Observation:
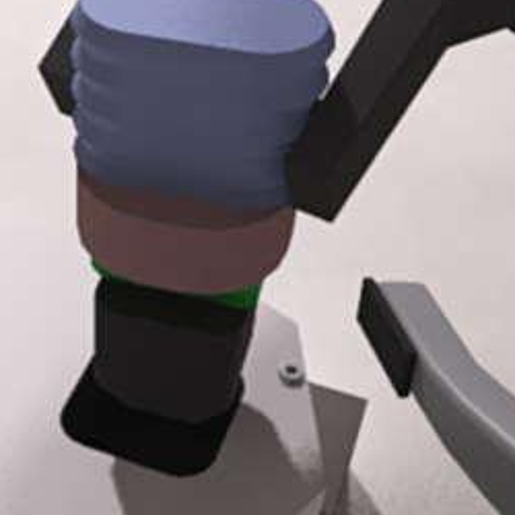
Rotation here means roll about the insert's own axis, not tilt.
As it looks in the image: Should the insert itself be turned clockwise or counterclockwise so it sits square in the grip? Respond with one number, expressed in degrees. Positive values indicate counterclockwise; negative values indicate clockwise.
-17
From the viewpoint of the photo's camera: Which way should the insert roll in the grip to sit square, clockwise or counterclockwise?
clockwise
